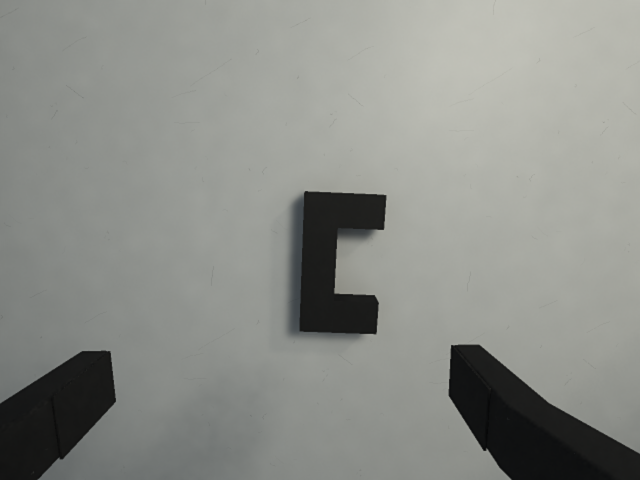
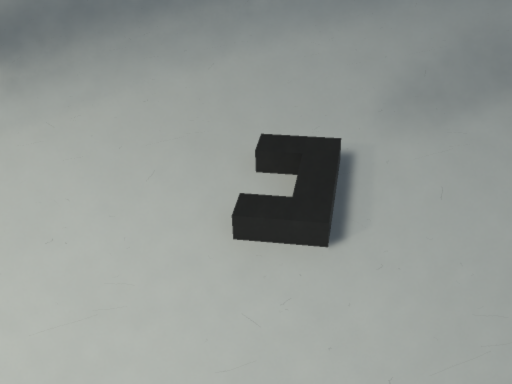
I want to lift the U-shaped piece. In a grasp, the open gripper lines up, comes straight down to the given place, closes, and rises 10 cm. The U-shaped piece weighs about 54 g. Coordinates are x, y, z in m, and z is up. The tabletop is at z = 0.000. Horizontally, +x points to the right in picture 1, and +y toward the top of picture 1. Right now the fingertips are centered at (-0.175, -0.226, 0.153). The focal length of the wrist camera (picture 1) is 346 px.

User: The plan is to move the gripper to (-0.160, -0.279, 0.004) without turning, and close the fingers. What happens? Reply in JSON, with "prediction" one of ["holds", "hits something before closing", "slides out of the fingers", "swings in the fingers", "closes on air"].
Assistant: {"prediction": "slides out of the fingers"}

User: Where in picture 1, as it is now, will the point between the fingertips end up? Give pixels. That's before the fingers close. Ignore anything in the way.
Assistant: (323, 331)

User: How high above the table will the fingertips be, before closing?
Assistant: 0.004 m

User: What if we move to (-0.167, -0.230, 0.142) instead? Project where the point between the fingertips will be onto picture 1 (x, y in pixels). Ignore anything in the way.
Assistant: (313, 365)

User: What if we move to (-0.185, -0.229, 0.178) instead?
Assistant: (226, 452)

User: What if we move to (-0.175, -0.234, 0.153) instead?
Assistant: (283, 399)

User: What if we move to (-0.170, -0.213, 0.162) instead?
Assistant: (296, 343)

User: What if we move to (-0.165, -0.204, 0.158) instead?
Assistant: (318, 302)

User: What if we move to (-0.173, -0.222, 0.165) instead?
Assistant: (285, 385)

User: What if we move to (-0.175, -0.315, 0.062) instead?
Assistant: (299, 431)
